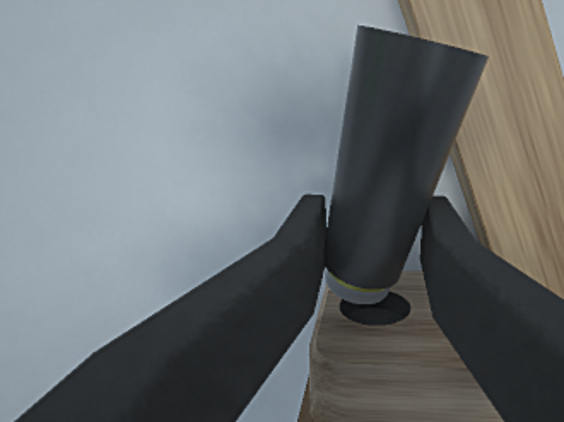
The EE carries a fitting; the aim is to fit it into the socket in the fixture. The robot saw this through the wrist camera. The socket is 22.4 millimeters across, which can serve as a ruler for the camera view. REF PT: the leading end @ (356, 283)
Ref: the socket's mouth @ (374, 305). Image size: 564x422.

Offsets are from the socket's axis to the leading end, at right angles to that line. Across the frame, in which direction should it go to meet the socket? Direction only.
right
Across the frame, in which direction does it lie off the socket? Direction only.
left
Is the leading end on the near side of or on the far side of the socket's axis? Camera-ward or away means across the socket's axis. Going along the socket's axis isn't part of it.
near side
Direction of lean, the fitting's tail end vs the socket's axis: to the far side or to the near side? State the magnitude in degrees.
9.3° to the near side
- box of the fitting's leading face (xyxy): [325, 265, 386, 304]
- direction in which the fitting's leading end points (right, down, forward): [-0.22, 0.91, 0.34]
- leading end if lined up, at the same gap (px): (375, 280)
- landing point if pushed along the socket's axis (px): (356, 308)
